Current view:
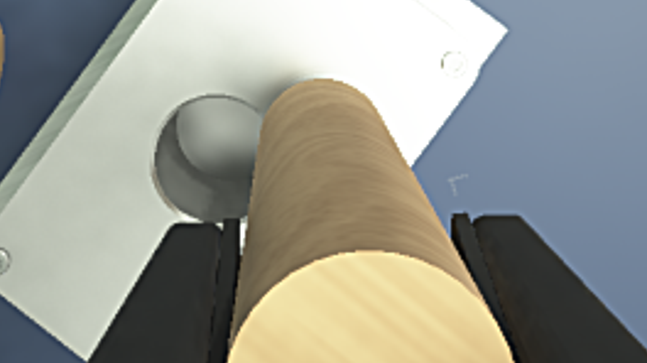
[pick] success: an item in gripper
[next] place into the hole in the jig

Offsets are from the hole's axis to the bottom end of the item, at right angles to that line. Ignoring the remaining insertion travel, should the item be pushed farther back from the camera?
Yes.
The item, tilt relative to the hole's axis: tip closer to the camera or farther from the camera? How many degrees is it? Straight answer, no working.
3° farther
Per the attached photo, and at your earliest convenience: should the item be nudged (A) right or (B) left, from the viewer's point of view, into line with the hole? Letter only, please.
B
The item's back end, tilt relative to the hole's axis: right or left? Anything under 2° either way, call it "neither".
neither
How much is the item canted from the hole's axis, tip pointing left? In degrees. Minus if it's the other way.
1
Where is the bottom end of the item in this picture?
(323, 143)
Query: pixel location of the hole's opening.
(216, 161)
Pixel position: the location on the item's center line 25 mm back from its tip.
(328, 173)
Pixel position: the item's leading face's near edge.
(336, 79)
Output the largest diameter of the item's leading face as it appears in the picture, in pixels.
131
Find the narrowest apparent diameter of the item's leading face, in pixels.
128
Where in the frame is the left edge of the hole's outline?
(155, 147)
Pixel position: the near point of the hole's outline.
(228, 99)
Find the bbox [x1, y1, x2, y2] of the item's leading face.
[259, 78, 387, 208]
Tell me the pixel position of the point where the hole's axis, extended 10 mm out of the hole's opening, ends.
(210, 175)
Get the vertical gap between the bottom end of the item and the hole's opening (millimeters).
6.5
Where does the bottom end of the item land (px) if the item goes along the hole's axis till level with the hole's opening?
(323, 135)
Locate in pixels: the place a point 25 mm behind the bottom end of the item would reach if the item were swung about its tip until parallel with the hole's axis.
(323, 180)
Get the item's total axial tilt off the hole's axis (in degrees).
3
